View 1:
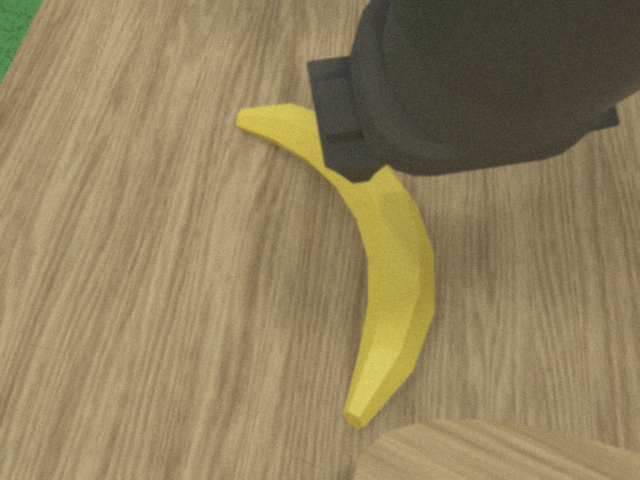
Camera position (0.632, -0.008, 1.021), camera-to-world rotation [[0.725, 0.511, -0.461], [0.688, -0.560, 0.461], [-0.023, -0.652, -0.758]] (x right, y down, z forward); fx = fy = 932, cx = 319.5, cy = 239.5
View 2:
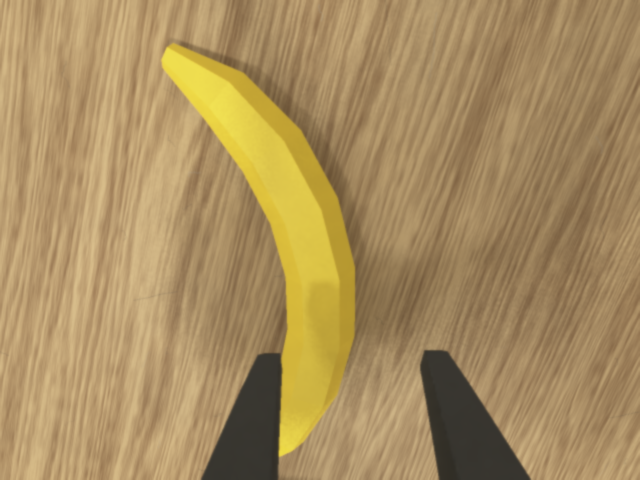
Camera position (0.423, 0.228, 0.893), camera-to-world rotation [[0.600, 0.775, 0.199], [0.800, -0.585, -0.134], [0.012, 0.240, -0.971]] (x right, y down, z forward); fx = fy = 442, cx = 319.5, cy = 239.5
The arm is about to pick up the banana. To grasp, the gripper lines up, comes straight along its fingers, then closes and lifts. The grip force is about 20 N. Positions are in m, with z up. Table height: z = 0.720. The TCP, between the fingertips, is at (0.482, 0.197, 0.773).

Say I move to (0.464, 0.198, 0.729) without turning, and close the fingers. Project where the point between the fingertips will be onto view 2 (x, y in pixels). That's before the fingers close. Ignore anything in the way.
(316, 266)

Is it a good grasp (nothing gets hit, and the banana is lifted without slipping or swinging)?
Yes.
